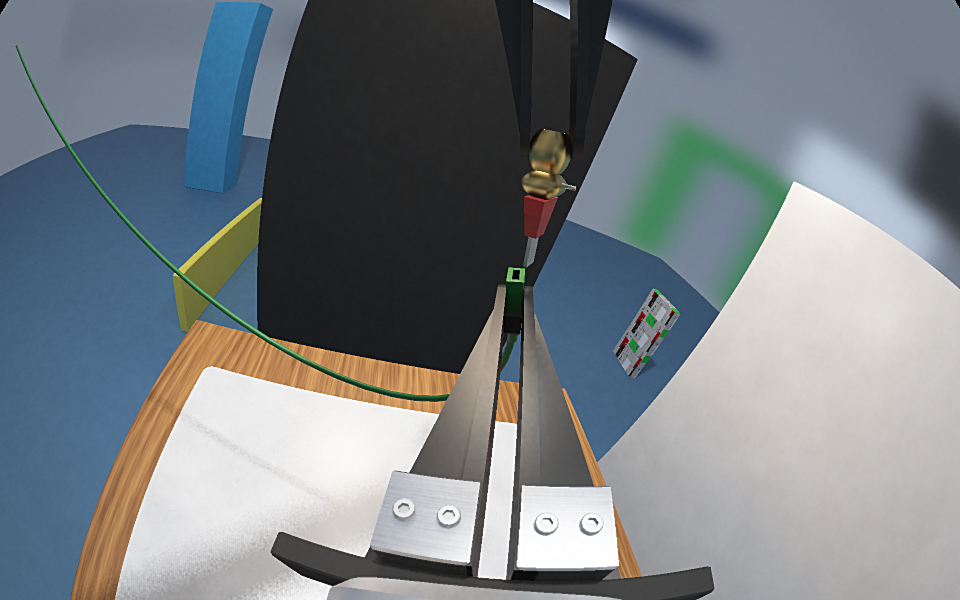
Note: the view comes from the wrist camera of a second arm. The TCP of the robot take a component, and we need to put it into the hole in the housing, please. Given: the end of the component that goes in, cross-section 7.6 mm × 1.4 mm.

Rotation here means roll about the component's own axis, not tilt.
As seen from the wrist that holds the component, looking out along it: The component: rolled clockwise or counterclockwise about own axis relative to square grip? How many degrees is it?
21 deg clockwise
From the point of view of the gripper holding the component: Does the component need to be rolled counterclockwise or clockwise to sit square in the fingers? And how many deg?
21 deg counterclockwise
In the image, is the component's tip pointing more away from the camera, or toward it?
Away
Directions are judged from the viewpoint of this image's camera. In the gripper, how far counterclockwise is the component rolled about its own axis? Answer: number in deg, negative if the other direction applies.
-21
